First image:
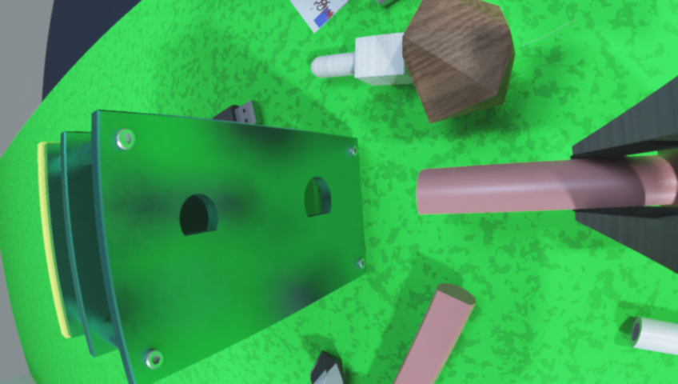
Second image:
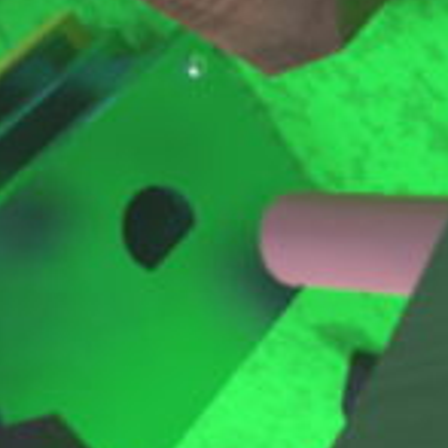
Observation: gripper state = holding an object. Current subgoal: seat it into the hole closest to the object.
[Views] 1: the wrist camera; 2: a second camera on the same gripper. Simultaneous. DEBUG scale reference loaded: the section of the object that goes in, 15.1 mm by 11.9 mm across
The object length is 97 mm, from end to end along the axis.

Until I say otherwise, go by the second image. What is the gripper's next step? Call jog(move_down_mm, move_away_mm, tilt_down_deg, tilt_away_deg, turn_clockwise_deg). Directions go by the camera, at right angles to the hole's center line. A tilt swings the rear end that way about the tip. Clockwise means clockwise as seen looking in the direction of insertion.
jog(0.0, -0.1, 0, 0, -3)
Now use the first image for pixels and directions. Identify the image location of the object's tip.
(425, 196)
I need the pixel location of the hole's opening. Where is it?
(318, 200)
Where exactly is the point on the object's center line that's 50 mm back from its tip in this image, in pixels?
(612, 187)
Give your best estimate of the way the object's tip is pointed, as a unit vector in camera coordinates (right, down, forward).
[-0.86, 0.05, 0.51]
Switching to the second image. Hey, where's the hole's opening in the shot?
(160, 228)
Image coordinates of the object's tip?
(297, 238)
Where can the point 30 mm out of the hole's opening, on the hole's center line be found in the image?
(278, 236)
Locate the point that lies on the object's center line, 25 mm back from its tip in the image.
(415, 245)
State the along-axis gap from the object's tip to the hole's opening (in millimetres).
34.4 mm
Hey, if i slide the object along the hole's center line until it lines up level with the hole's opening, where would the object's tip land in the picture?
(160, 229)
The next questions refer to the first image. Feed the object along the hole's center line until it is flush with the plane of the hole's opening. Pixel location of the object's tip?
(318, 201)
